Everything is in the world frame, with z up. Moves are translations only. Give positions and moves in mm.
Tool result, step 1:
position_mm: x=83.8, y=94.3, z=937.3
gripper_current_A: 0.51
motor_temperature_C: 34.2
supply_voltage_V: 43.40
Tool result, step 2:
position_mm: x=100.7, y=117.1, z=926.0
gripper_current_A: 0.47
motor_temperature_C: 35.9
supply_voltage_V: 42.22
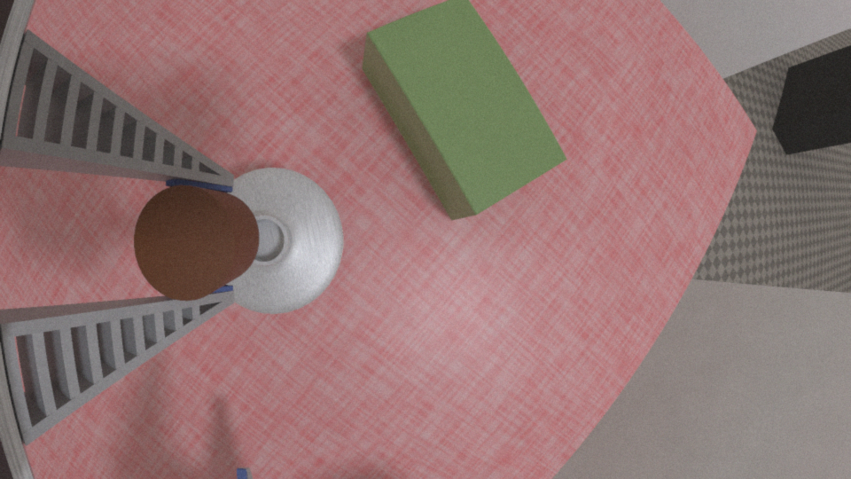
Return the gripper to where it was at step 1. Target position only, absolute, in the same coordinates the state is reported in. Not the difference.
x=83.8, y=94.3, z=937.3
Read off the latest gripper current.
0.47 A
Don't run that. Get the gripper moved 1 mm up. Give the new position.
x=100.7, y=117.1, z=927.0
